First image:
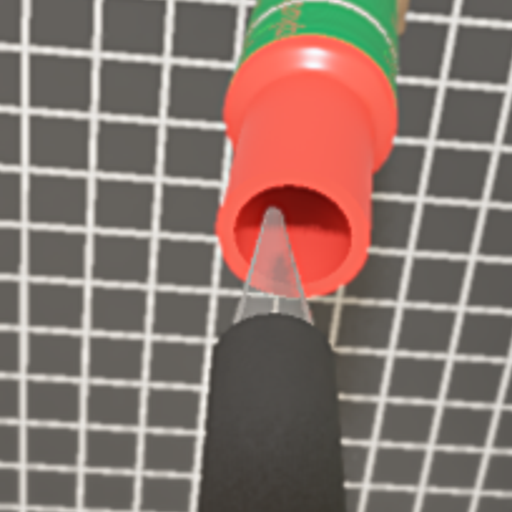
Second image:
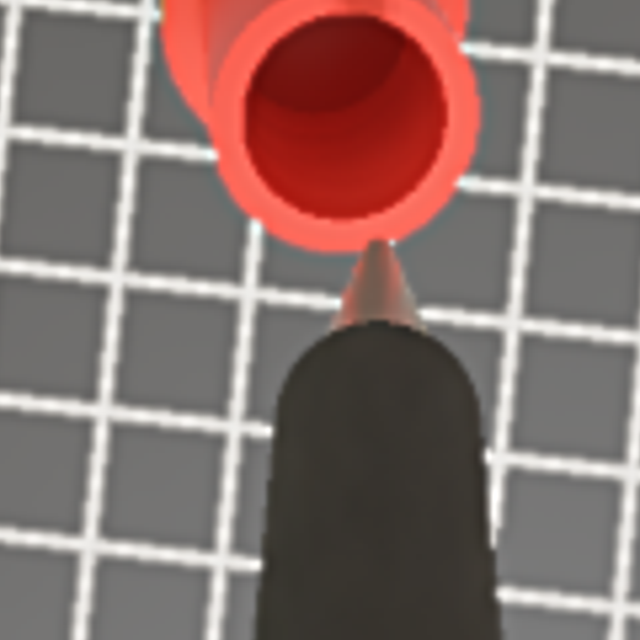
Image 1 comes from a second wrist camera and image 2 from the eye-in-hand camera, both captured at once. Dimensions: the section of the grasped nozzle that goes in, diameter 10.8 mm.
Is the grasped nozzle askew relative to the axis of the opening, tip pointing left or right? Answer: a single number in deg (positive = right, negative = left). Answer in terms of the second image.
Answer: 6

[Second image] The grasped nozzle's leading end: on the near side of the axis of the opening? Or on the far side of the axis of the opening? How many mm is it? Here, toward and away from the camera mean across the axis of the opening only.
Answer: 9 mm to the far side

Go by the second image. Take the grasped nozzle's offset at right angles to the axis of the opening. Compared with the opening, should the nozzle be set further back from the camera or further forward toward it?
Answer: Further forward
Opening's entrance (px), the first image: (292, 235)
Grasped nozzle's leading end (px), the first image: (273, 214)
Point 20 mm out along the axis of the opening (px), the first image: (279, 325)
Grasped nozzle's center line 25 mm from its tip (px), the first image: (273, 333)
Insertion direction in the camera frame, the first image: [0.10, -0.43, 0.90]
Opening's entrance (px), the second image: (344, 116)
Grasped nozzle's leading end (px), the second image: (378, 250)
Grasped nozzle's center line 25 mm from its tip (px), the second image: (378, 389)
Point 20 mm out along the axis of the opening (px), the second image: (368, 198)
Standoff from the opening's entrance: 8 mm
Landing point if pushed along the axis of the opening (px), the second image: (368, 217)
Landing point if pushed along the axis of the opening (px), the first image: (279, 185)

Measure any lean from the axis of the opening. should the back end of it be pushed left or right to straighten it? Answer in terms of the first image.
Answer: left

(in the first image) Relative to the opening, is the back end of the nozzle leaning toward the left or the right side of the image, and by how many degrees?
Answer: Toward the right side, 6 degrees
